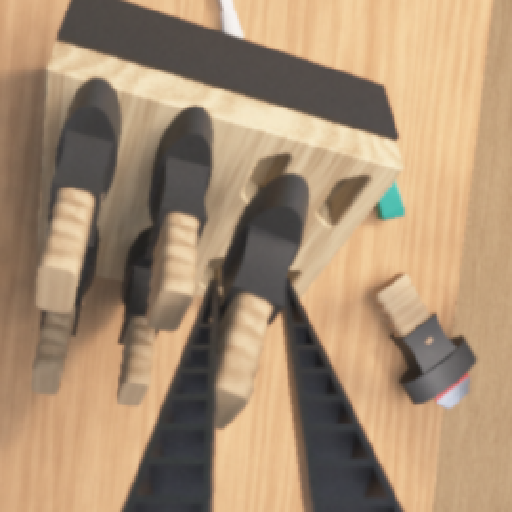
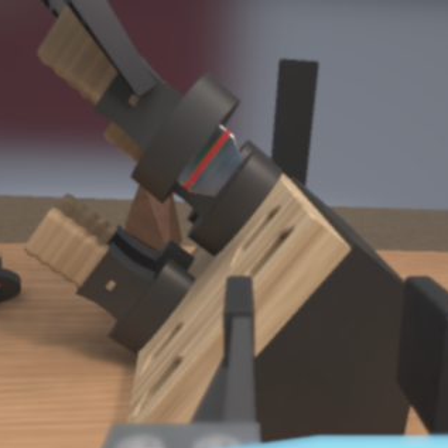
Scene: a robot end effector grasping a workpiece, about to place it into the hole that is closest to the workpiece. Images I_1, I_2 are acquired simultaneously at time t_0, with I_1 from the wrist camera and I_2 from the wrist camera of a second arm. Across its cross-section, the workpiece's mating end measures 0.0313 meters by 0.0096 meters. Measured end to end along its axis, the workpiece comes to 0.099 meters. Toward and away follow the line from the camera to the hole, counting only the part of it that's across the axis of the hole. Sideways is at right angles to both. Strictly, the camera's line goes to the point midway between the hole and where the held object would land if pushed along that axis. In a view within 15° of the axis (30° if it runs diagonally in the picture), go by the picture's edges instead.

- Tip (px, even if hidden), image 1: x=274, y=200
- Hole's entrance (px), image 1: x=263, y=181
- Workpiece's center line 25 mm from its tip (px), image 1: x=263, y=241
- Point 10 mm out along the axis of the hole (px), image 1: x=264, y=196
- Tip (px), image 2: x=229, y=178
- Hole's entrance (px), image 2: x=254, y=233
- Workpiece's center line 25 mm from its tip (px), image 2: x=187, y=142
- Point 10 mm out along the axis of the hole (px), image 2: x=238, y=220
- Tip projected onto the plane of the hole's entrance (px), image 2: x=271, y=212
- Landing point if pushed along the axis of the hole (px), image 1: x=271, y=160
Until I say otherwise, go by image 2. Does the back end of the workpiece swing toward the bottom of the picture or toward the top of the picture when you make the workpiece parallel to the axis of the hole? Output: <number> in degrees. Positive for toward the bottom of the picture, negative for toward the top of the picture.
1
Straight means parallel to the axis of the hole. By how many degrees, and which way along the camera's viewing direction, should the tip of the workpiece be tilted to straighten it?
14° away from the camera
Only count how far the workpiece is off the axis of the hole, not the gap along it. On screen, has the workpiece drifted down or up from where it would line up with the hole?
Up
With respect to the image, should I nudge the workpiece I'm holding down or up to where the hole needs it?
down
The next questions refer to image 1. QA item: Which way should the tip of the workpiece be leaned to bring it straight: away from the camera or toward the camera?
The tip should be leaned 6° toward the camera.
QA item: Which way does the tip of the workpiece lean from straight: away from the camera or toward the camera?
The tip leans 6° away from the camera.
